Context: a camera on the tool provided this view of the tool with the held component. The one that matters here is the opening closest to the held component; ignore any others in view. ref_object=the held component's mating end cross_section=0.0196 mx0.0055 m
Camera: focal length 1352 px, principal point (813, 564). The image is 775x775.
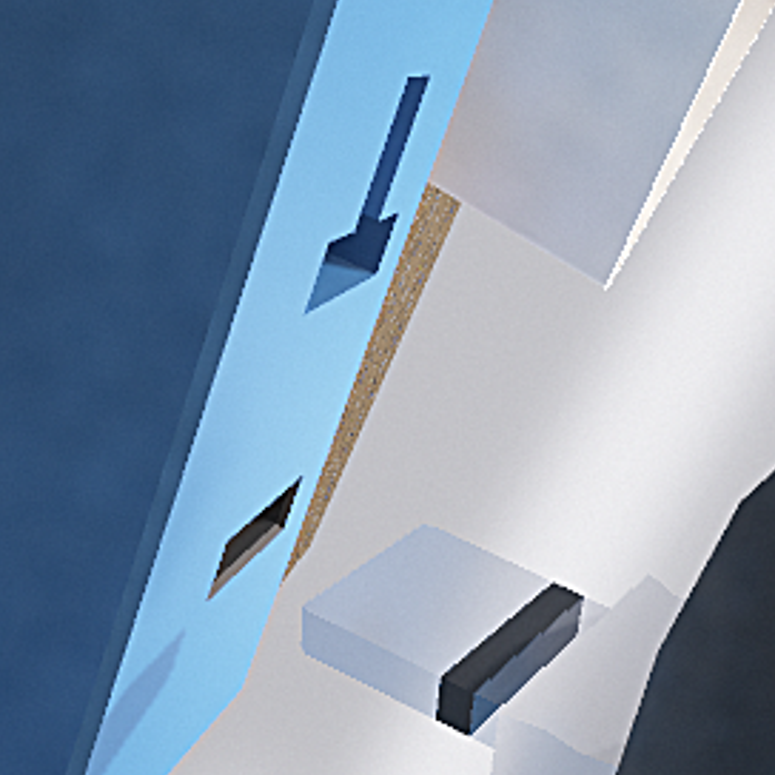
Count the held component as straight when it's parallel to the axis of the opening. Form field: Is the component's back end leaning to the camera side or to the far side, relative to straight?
The back end leans 21° to the camera side.
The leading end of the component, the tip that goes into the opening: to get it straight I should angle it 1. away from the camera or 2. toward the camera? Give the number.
2
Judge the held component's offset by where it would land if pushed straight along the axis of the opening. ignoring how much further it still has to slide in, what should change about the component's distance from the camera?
make it farther
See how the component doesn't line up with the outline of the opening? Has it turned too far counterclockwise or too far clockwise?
counterclockwise
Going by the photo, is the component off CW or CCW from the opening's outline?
It's off 15° CCW.
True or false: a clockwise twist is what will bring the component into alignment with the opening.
True
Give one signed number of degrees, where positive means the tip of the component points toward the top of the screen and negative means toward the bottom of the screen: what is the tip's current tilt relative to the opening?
3
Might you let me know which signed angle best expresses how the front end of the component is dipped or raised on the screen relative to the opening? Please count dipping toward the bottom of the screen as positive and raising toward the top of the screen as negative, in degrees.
-3°
